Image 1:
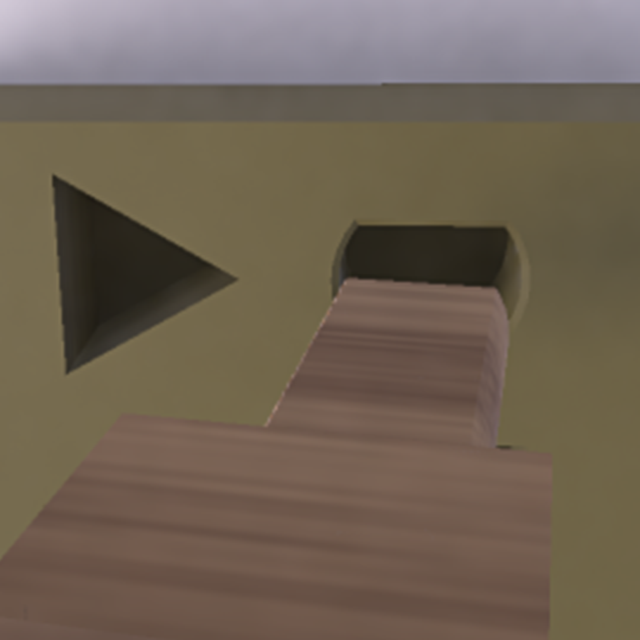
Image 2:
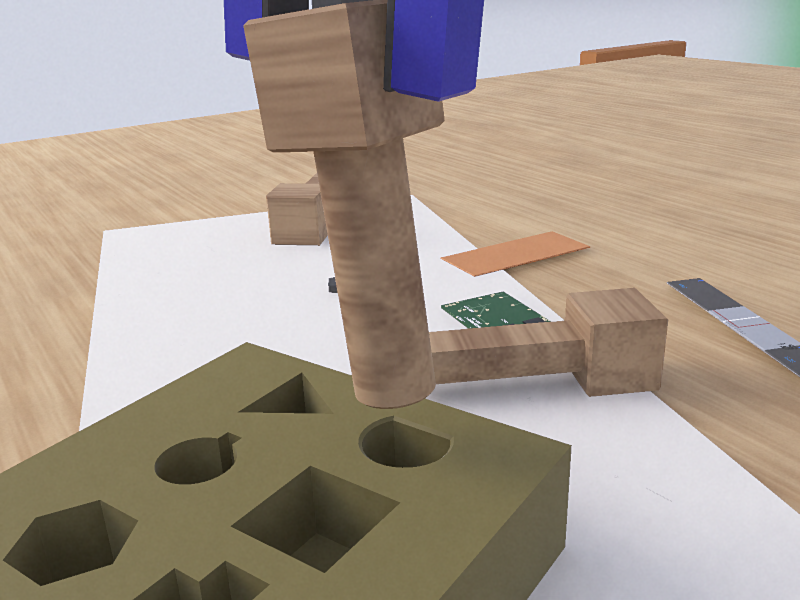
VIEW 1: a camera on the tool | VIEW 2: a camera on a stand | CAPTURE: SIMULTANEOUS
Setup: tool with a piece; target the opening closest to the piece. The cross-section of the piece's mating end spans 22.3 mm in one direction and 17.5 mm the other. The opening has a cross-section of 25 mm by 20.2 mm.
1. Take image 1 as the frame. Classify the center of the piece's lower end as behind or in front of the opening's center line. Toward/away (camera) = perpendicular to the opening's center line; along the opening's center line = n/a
Behind
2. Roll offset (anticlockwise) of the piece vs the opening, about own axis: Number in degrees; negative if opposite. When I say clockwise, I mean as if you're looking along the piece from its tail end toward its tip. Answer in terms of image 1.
-1
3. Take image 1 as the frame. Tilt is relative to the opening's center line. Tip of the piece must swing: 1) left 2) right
1
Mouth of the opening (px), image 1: [429, 282]
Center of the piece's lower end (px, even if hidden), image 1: [419, 329]
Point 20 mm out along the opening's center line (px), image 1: [434, 329]
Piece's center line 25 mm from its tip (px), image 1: [395, 402]
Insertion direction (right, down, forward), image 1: [0.11, -0.35, 0.93]
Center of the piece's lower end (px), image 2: [395, 391]
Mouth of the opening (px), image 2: [406, 439]
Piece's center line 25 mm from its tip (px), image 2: [382, 306]
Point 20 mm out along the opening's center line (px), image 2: [403, 377]
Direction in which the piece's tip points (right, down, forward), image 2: [0.14, 0.93, 0.33]
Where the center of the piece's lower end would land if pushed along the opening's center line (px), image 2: [397, 440]
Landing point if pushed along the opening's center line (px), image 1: [416, 292]
